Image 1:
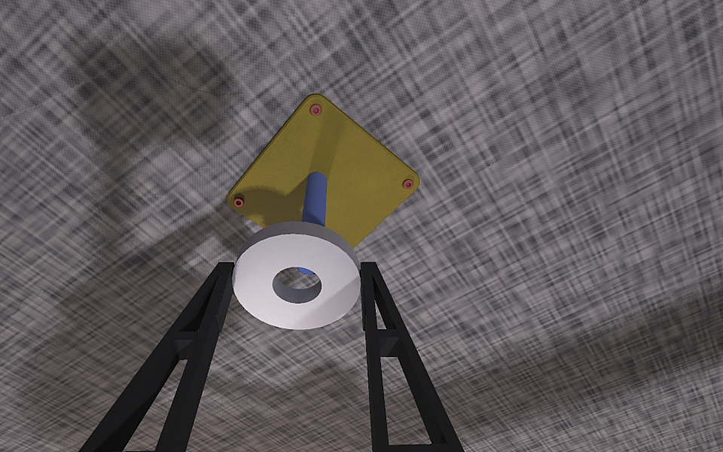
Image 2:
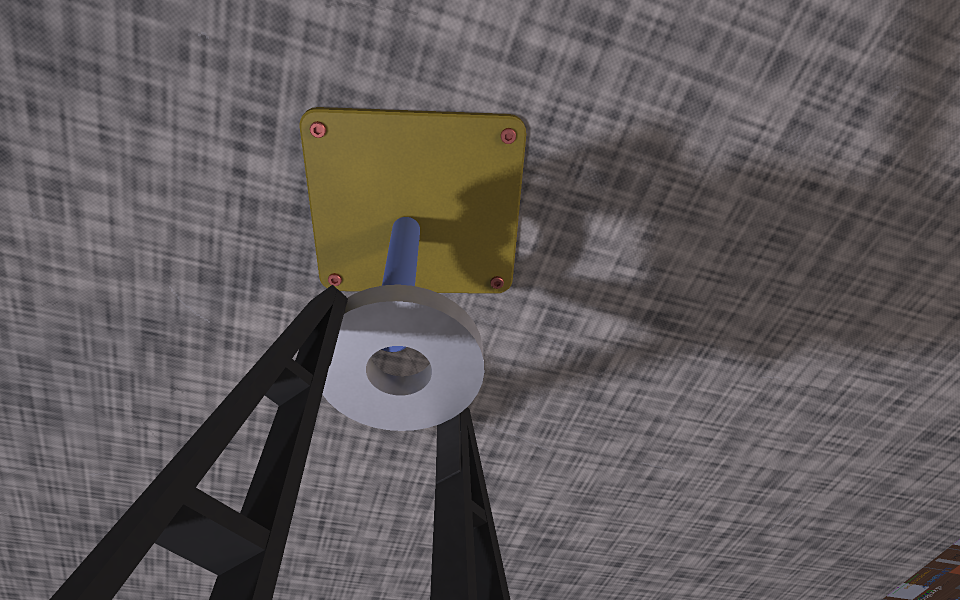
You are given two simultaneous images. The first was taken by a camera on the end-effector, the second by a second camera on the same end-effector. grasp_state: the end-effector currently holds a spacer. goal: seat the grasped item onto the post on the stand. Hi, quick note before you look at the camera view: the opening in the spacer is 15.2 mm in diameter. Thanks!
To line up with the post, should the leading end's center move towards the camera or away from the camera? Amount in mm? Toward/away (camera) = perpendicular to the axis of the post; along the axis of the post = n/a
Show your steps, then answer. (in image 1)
Image 1: leading end at (298, 271), post at (309, 266)
Image 2: leading end at (401, 352), post at (391, 340)
Let g be the gap along the axis, d the offset away from image 1's camera, and s the offset to the right in image 1
s ≈ -3.2 mm
In image 1 it looks 2.0 mm out along the axis: 0.64 g + 0.77 d + 0.01 s = 2.0
In image 2 it looks 2.7 mm out along the axis: 0.63 g - 0.51 d - 0.59 s = 2.7
Solving: g = 2.0 mm, d = 0.9 mm
Answer: 0.9 mm towards

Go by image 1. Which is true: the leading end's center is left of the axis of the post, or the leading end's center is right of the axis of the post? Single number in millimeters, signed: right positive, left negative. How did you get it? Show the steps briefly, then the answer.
Leading end at (298, 271), post at (309, 266)
Gap along the axis ≈ 2.0 mm
Pushed straight on, it lands at (299, 267)
Its miss has a component of 9.9 px left
Scale that way ≈ 3.09 px/mm
Offset = 9.9 / 3.09 = 3.2 mm
Answer: -3.2

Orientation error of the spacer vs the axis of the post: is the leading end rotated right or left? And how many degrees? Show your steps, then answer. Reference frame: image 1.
Leading end at (298, 271)
10 mm back along its center line: (296, 293)
If it were straight, that would be at (296, 293)
The difference has a component of 0.0 px right
At about 3.33 px/mm, that's 0.0 / 3.33 = 0.0 mm
Its rear end leans asin(0.0 / 10) = 0° that way
Answer: 0°
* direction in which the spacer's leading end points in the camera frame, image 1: [-0.04, -0.57, 0.82]
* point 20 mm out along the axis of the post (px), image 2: (382, 398)
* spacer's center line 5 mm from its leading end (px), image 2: (399, 366)
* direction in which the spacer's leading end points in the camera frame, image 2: [-0.04, -0.57, 0.82]
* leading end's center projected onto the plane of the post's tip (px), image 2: (401, 347)
